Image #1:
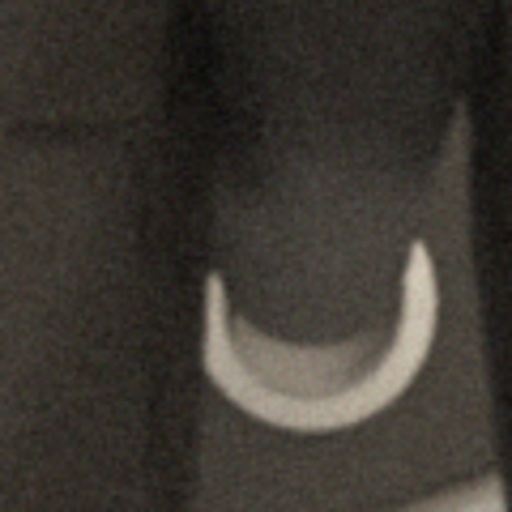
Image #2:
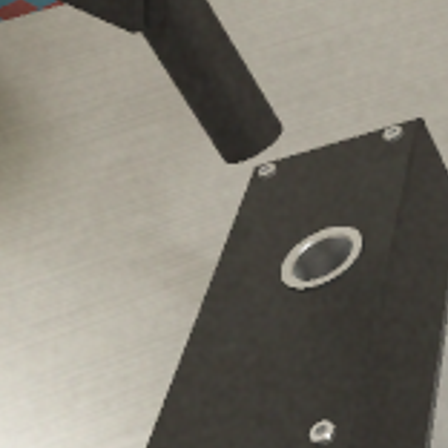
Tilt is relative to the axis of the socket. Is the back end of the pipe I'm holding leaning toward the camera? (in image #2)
No.
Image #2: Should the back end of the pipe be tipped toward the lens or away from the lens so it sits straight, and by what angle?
Toward the lens, 4°
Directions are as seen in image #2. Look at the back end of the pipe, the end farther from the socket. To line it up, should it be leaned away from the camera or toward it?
Toward it
